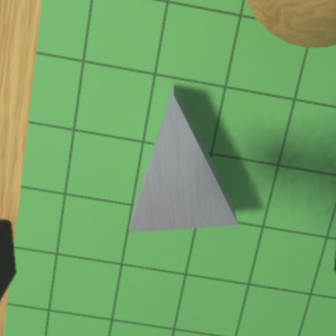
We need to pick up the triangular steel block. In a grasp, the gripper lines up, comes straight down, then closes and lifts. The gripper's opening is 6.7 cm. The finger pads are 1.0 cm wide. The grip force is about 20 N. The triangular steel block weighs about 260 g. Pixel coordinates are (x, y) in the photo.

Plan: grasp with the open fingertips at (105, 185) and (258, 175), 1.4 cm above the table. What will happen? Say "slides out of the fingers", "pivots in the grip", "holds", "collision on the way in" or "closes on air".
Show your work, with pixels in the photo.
Way in: clear.
The fingers overlap it by 1.0 cm from their tips.
Width at the pads: 3.6 cm
Once gripped, the pads press on it about 20° from head-on.
Weight: about 260 g
Center of mass: (179, 175), 0.2 cm horizontally from the middle of where it's gripped
The pads can hold that.
Answer: holds
